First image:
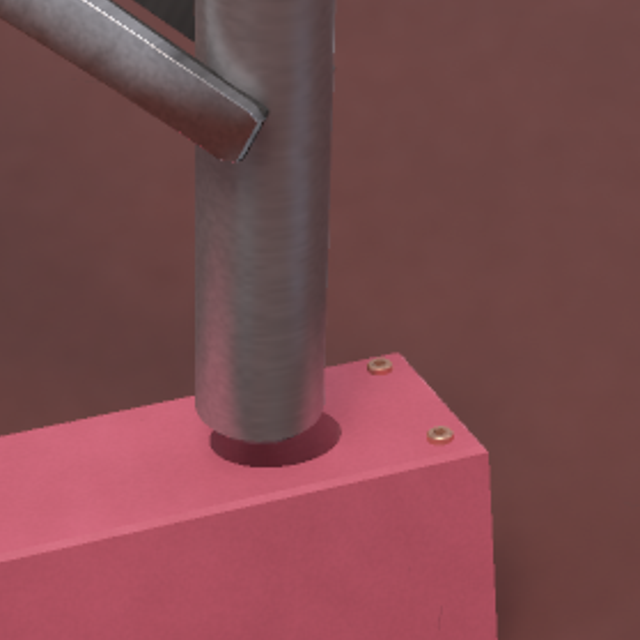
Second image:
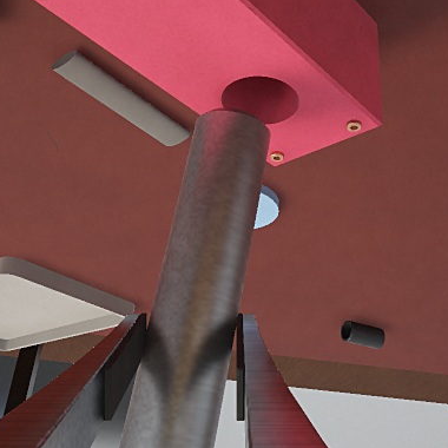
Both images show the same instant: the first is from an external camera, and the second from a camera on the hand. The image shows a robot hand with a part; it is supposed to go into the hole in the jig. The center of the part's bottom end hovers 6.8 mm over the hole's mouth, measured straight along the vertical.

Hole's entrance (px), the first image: [275, 435]
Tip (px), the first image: [259, 413]
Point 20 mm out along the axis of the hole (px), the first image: [265, 315]
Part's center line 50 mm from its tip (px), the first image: [263, 120]
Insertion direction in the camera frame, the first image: [0.07, 0.93, 0.37]
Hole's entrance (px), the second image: [260, 101]
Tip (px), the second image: [234, 122]
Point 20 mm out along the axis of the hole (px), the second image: [255, 167]
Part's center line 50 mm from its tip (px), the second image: [193, 320]
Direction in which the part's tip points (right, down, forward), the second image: [0.18, -0.91, 0.38]
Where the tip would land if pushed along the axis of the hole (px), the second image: [236, 101]
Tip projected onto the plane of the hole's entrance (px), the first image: [262, 454]
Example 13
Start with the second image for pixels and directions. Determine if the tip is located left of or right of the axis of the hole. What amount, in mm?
Left, 6.0 mm
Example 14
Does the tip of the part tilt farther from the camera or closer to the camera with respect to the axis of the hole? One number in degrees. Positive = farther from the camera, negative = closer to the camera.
-8
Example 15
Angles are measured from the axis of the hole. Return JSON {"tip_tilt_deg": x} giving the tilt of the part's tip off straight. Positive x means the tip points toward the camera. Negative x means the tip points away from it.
{"tip_tilt_deg": 8}
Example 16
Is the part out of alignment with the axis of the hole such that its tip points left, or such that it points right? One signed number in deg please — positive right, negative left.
+6
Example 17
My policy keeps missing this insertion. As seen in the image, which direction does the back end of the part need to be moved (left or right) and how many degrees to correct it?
Right, 6 degrees
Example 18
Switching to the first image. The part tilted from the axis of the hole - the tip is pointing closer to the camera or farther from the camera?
Farther
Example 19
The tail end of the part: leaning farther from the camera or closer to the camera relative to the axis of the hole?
Closer
